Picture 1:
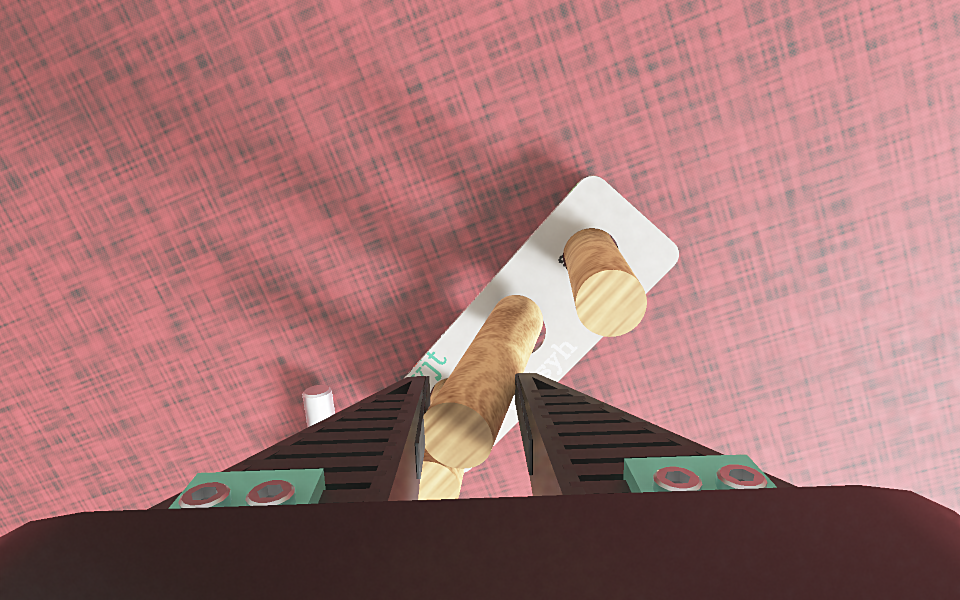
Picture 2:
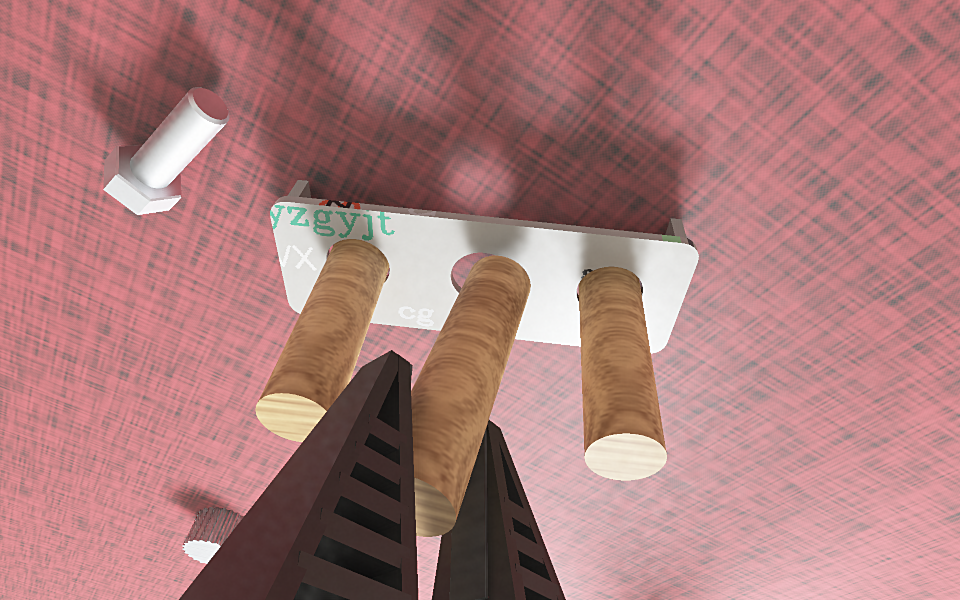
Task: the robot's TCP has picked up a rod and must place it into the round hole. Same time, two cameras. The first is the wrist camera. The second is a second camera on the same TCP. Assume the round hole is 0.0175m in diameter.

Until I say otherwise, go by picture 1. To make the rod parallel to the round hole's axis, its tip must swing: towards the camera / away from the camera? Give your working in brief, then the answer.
If it were straight, the rod would be seen about 19° from end-on
It's seen about 24° from end-on
Its back end leans 24 - 19 = 5° away from the camera, so its tip points towards the camera
Final answer: Away
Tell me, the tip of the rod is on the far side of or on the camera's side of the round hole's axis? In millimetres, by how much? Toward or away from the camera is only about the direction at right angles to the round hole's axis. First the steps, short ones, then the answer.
Picture 1: tip at [517, 319], round hole at [519, 331]
Picture 2: tip at [499, 283], round hole at [482, 278]
Let g be the gap along the axis, d the offset away from picture 1's camera, and s the offset to the right in picture 1
s ≈ -0.9 mm
In picture 1 it looks -3.9 mm out along the axis: 0.34 g + 0.94 d + 0.01 s = -3.9
In picture 2 it looks 0.4 mm out along the axis: 0.64 g + 0.5 d + 0.59 s = 0.4
Solving: g = 6.5 mm, d = -6.5 mm
Final answer: Camera's side, 6.5 mm
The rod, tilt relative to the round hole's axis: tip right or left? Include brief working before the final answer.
Tip at [517, 319]
50 mm back along its center line: [477, 395]
If it were straight, that would be at [511, 386]
The difference has a component of 33.8 px left
At about 4.2 px/mm, that's 33.8 / 4.2 = 8.0 mm
Its back end leans asin(8.0 / 50) = 9° that way, so its tip points right
Final answer: Right
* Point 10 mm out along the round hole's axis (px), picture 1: [518, 342]
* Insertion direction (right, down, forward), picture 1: [0.09, -0.29, 0.95]
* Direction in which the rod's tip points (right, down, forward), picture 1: [0.25, -0.34, 0.91]
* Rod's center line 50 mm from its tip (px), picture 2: [441, 426]
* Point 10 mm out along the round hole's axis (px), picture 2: [478, 303]
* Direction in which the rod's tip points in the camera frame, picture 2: [0.25, -0.57, 0.79]
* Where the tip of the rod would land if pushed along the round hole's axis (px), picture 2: [501, 267]
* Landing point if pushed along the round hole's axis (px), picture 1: [518, 312]
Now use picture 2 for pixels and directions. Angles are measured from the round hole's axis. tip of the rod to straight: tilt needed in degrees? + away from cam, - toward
-5°
